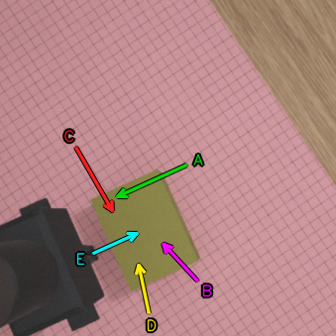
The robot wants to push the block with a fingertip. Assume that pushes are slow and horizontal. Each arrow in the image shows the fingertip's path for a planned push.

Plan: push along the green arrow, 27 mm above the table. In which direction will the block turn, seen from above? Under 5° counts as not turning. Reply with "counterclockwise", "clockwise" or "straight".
counterclockwise
